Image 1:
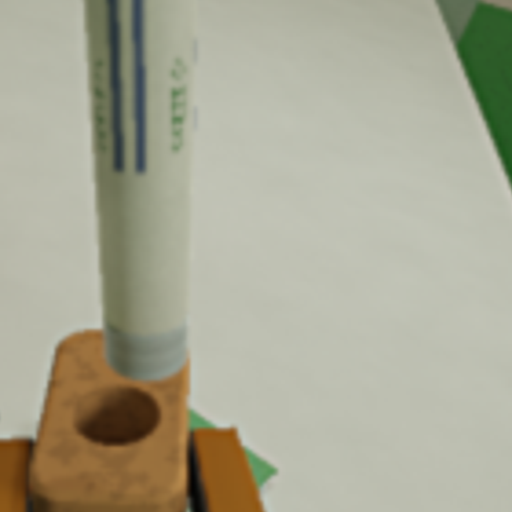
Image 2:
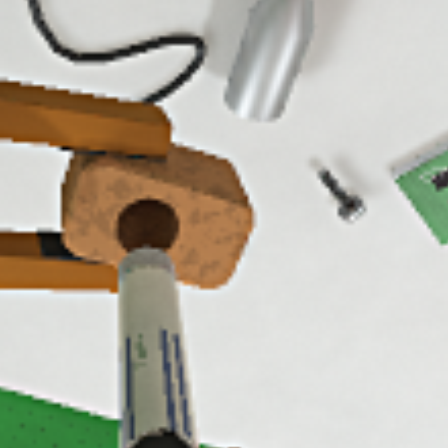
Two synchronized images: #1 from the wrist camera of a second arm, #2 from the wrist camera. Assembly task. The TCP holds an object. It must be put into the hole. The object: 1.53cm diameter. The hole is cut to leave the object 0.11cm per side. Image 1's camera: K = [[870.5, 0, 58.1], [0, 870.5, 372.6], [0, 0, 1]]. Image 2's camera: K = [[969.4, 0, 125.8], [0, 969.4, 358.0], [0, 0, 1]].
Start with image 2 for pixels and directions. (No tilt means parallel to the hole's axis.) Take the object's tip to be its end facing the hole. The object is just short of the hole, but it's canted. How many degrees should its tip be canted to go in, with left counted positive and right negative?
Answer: +3°

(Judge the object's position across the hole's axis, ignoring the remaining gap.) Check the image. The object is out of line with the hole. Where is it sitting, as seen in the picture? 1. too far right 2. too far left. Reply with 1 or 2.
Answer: 2

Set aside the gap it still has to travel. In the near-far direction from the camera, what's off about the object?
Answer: It's too far from the camera.
